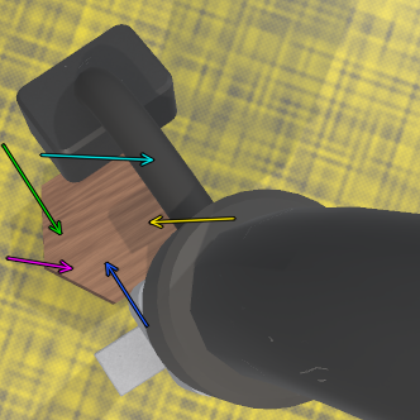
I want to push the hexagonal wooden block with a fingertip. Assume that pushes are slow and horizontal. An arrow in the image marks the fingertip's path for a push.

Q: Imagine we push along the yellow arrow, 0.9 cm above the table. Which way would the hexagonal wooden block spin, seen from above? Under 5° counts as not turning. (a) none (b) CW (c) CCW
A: a
